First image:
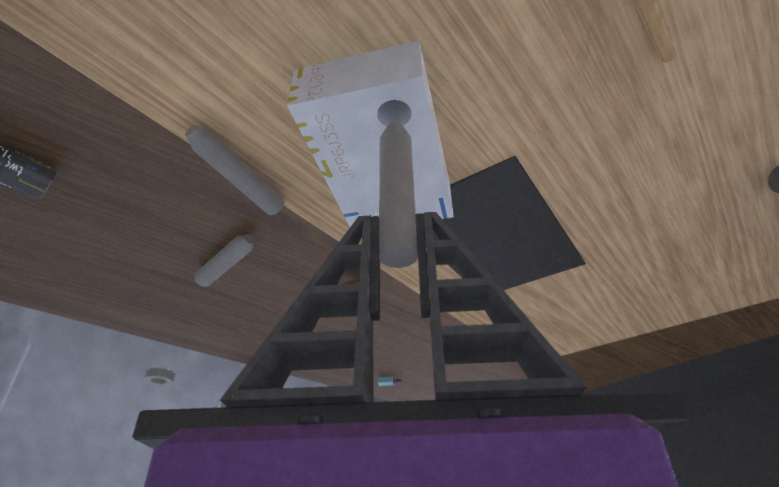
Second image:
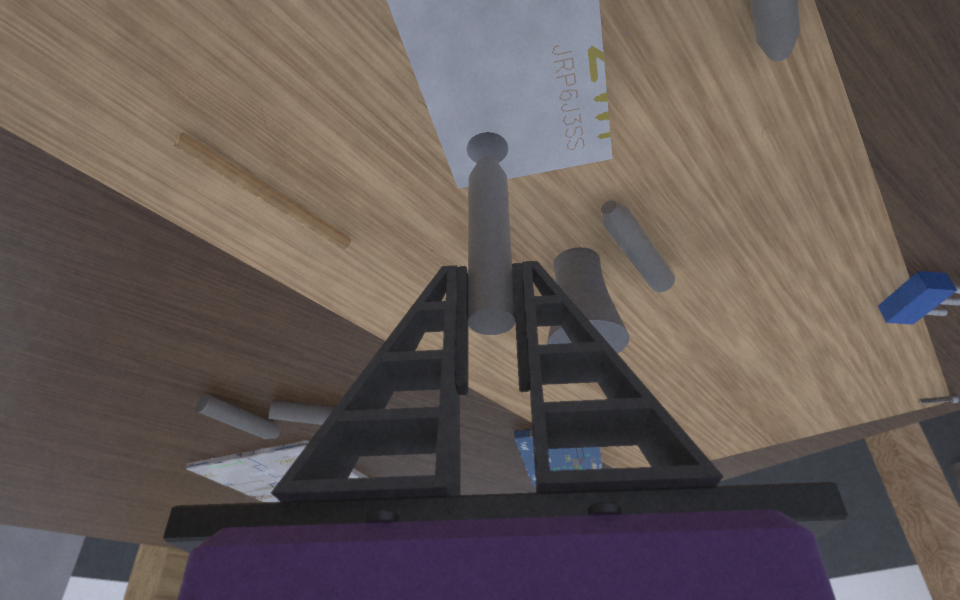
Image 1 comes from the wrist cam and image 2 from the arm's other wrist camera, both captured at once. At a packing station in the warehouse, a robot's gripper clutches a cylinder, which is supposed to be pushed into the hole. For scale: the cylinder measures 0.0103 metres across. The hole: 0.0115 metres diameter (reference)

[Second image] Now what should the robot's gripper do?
It's lined up and straight, so guide it straight in.
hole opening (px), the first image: (394, 114)
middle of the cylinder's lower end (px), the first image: (395, 128)
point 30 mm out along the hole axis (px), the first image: (395, 179)
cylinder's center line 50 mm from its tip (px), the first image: (398, 254)
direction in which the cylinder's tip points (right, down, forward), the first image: [-0.01, -0.81, 0.59]
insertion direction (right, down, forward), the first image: [-0.01, -0.81, 0.59]
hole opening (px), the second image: (487, 149)
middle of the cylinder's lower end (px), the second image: (487, 164)
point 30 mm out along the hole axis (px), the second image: (489, 229)
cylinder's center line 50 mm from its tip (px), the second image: (491, 319)
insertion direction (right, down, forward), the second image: [-0.01, -0.81, 0.59]
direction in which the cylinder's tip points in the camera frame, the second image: [-0.01, -0.81, 0.59]
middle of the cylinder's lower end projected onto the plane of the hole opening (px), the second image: (486, 148)
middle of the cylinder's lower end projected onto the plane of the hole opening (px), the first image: (394, 115)
